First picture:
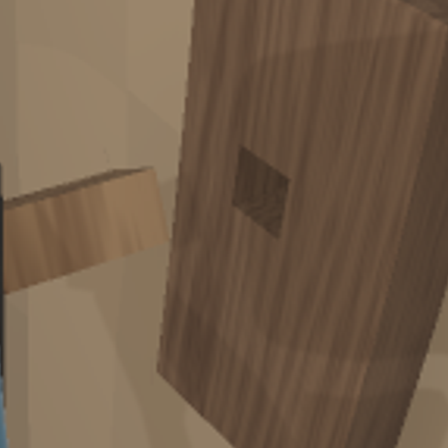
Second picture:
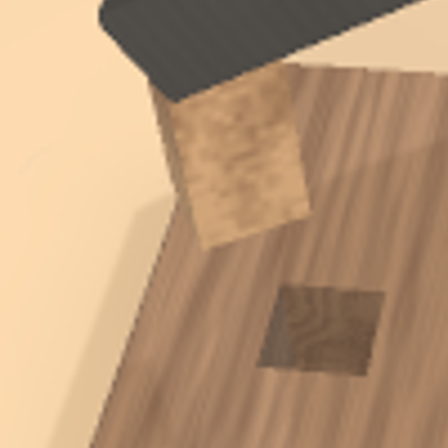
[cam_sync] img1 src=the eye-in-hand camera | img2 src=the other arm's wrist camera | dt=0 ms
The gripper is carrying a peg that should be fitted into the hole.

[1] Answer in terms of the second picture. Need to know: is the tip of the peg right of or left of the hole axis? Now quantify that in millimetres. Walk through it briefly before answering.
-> Leading end at [240, 197], hole at [322, 329]
Gap along the axis ≈ 18.9 mm
Pushed straight in, it lands at [263, 320]
Its miss has a component of 56.9 px left
Scale that way ≈ 9.39 px/mm
Offset = 56.9 / 9.39 = 6.1 mm
Answer: Left, 6.1 mm

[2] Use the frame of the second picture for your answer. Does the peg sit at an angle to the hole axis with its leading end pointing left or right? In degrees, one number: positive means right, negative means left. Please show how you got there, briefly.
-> Leading end at [240, 197]
10 mm back along its center line: [224, 123]
If it were straight, that would be at [226, 126]
The difference has a component of 1.5 px left
At about 10.29 px/mm, that's 1.5 / 10.29 = 0.1 mm
Its back end leans asin(0.1 / 10) = 1° that way, so its leading end points right
Answer: 1

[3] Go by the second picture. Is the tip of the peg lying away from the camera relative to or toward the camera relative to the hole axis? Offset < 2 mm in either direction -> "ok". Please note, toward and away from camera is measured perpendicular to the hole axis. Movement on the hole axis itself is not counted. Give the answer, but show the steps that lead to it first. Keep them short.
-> The second picture: leading end at [240, 197], hole at [322, 329]
The first picture: leading end at [141, 204], hole at [259, 192]
Let g be the gap along the axis, d the offset away from the second picture's camera, and s the offset to the right in the second picture
s ≈ -6.1 mm
In the second picture it looks 14.4 mm out along the axis: 0.66 g + 0.75 d + 0.02 s = 14.4
In the first picture it looks 17.7 mm out along the axis: 0.79 g - 0.25 d - 0.55 s = 17.7
Solving: g = 19.0 mm, d = 2.6 mm
Answer: Away

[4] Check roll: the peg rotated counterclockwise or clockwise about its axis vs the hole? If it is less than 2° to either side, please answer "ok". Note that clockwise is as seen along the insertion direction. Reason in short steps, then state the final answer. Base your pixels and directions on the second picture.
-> Across its leading end, its midline runs from [185, 214] to [293, 180]
Matched to the hole, that would run from [185, 194] to [294, 200]
So it's rolled about 31° counterclockwise
Answer: Counterclockwise
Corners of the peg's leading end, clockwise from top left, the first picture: [114, 169], [154, 167], [169, 241], [129, 238]
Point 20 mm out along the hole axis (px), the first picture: [162, 231]
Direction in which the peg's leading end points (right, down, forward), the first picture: [0.88, -0.24, 0.41]
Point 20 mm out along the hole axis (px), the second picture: [301, 198]
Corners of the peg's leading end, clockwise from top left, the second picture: [170, 180], [276, 147], [310, 215], [201, 250]
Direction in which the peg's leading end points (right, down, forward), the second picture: [0.07, 0.75, 0.66]
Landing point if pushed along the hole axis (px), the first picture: [233, 169]
